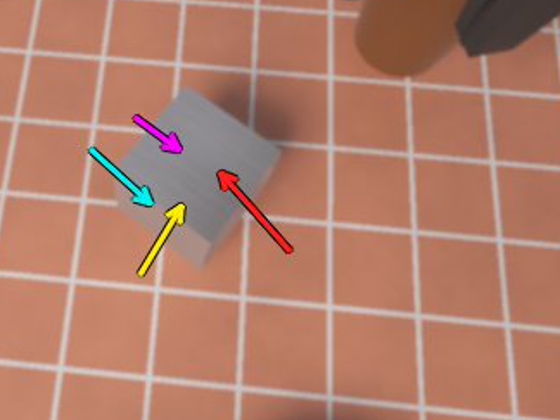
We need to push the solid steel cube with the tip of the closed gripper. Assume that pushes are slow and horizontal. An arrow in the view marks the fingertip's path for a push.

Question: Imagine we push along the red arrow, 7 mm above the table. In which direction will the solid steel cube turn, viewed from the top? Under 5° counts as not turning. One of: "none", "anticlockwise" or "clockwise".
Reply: anticlockwise
